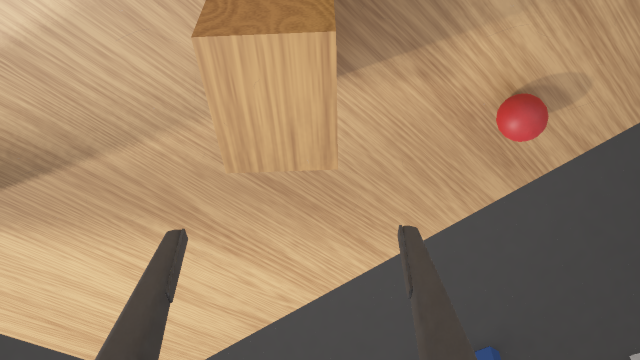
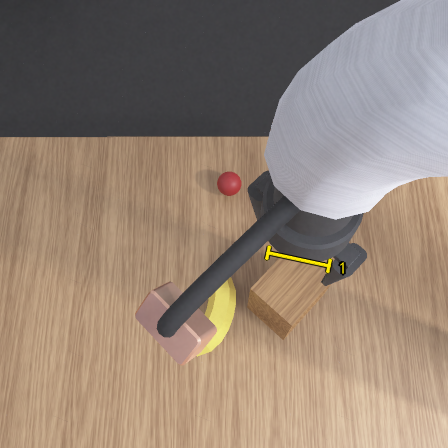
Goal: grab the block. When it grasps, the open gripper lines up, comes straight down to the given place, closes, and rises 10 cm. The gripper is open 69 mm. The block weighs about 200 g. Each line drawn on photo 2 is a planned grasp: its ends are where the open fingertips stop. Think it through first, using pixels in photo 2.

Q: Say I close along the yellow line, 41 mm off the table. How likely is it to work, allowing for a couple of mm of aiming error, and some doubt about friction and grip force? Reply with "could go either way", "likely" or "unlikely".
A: Open fingertips: [268, 252] and [329, 265]
Way in: clear.
The fingers overlap it by 41 mm from their tips.
They meet a corner or a slope.
That's too steep for friction to hold.
Answer: unlikely
